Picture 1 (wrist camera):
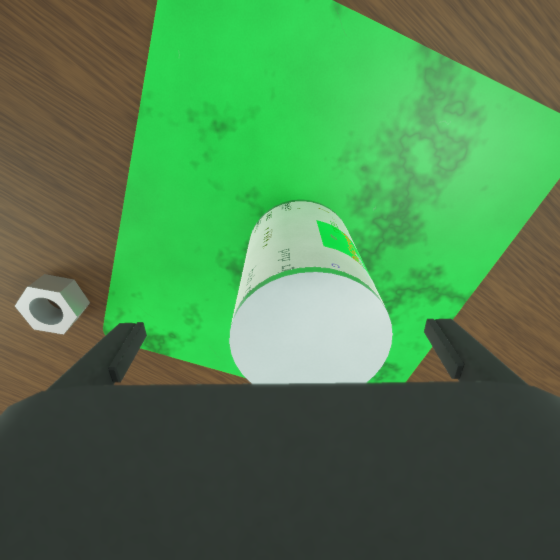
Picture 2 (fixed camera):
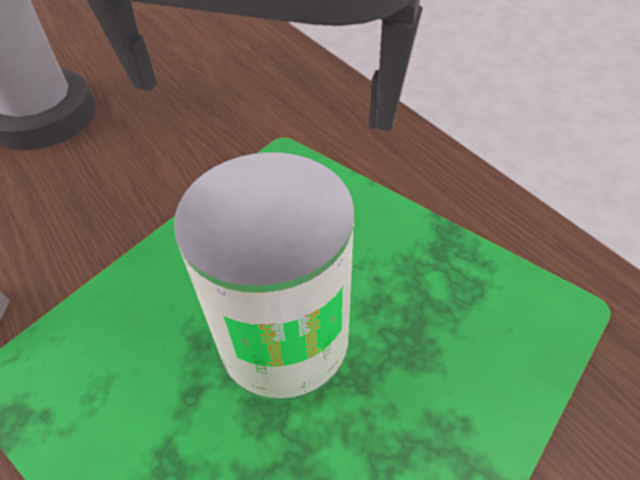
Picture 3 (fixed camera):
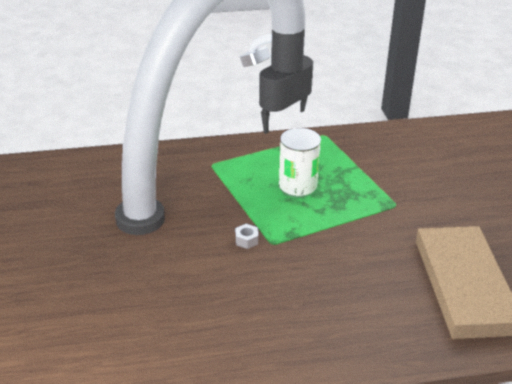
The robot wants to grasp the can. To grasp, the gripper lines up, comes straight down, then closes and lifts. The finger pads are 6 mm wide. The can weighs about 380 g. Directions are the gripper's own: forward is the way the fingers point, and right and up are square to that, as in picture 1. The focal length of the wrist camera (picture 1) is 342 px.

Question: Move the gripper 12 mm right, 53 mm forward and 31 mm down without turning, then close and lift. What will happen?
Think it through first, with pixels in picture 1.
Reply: Open fingertips: [215, 316] and [398, 313]
Their height above the table: 86 mm
Way in: clear.
The fingers overlap it by 24 mm from their tips.
Width at the pads: 73 mm
Once gripped, the pads press on it head-on.
Weight: about 380 g
Center of mass: [303, 285], 2 mm horizontally from the middle of where it's gripped
The pads can hold that.
Answer: It's held firmly, and lifts cleanly.
